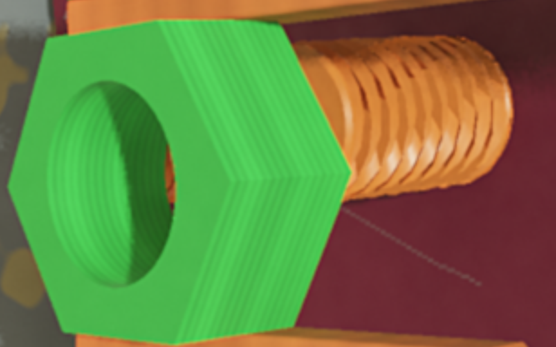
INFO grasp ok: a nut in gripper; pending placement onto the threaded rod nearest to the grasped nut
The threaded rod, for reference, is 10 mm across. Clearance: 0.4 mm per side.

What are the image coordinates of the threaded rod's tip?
(287, 124)
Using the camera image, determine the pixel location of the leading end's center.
(228, 175)
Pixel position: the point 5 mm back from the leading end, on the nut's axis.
(159, 180)
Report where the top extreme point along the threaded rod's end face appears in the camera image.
(280, 44)
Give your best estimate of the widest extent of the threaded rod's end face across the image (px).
160 px
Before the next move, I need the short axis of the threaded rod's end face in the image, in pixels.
116 px
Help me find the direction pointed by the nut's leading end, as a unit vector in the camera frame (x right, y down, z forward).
[0.83, -0.07, 0.55]
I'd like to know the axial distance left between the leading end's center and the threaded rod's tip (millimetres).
7.6 mm
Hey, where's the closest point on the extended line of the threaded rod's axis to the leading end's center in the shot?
(192, 133)
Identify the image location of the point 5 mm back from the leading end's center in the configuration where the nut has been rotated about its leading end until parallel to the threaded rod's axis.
(159, 183)
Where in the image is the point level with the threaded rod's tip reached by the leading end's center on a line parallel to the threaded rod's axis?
(324, 164)
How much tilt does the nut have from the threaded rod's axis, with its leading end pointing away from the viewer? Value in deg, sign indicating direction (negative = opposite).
-0.2
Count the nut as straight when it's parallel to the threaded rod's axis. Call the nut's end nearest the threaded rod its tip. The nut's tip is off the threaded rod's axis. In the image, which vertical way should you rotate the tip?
Up
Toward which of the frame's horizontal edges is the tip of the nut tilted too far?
Toward the bottom edge
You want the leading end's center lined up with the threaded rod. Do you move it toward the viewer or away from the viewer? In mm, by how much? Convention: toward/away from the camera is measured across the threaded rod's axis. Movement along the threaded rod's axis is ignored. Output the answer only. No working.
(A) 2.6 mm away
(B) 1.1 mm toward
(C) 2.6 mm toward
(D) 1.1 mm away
A
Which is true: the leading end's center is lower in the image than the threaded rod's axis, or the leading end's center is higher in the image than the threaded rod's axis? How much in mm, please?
lower, 2.6 mm
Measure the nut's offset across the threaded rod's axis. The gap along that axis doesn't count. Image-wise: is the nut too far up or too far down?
Too far down
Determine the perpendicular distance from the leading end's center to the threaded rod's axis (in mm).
3.7 mm
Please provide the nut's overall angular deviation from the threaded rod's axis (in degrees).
1.8°
